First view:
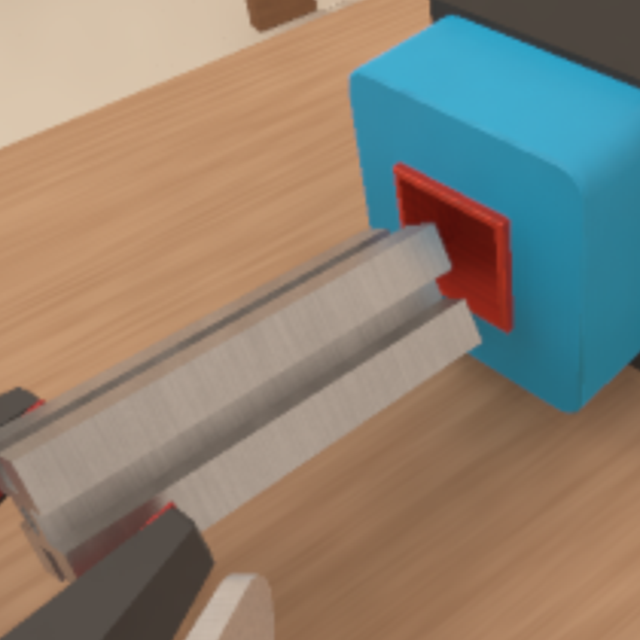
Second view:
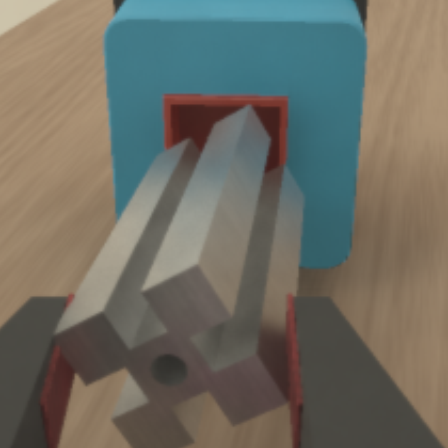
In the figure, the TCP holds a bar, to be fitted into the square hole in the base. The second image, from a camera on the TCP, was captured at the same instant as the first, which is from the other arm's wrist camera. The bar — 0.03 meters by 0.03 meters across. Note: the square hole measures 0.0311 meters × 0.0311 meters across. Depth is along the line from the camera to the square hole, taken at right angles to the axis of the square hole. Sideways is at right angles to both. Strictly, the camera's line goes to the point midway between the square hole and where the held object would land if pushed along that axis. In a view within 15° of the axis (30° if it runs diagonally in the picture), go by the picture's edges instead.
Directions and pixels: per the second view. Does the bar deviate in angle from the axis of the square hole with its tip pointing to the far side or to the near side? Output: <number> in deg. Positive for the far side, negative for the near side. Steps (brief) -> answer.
If it were straight, the bar would be seen about 25° from end-on
It's seen about 21° from end-on
Its tail end leans 25 - 21 = 4° to the near side, so its tip points to the far side
So: 4
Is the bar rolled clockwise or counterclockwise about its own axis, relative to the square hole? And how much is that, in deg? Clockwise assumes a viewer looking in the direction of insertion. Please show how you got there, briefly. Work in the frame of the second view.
Across its tip, its midline runs from [202, 130] to [257, 220]
Matched to the square hole, that would run from [231, 123] to [230, 225]
So it's rolled about 31° counterclockwise
So: 31° counterclockwise
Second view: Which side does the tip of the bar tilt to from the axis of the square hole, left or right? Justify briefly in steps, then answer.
Tip at [230, 176]
50 mm back along its center line: [206, 252]
If it were straight, that would be at [218, 269]
The difference has a component of 14.4 px left
At about 4.46 px/mm, that's 14.4 / 4.46 = 3.2 mm
Its tail end leans asin(3.2 / 50) = 4° that way, so its tip points right
So: Right
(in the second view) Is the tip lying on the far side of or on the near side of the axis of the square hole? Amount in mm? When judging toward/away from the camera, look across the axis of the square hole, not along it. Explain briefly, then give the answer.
The second view: tip at [230, 176], square hole at [225, 156]
The first view: tip at [420, 284], square hole at [450, 251]
Let g be the gap along the axis, d the offset away from the second view's camera, and s the offset to the right in the second view
s ≈ 2.2 mm
In the second view it looks 5.2 mm out along the axis: 0.4 g + 0.92 d - 0.01 s = 5.2
In the first view it looks 10.3 mm out along the axis: 0.85 g + 0.44 d - 0.28 s = 10.3
Solving: g = 12.8 mm, d = 0.1 mm
So: 0.1 mm to the far side
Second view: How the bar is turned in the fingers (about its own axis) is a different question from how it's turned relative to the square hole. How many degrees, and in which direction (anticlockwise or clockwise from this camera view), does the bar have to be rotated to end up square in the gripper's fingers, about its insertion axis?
31°, clockwise
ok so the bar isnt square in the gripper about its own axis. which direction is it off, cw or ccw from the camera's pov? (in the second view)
ccw
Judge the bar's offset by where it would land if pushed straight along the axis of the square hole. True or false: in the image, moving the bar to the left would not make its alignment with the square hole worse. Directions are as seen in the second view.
True
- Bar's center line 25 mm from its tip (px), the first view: [338, 333]
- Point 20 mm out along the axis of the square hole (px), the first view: [392, 295]
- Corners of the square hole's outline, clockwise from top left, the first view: [398, 177], [495, 228], [500, 324], [410, 271]
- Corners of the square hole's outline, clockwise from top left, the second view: [170, 104], [280, 106], [277, 205], [173, 202]
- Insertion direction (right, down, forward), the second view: [0.05, -0.48, 0.88]
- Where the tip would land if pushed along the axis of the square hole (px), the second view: [233, 157]
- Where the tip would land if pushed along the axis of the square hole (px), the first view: [456, 256]
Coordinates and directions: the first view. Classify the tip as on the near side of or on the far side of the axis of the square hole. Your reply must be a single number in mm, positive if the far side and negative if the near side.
-1.1
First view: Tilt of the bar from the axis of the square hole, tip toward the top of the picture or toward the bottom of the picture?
Down
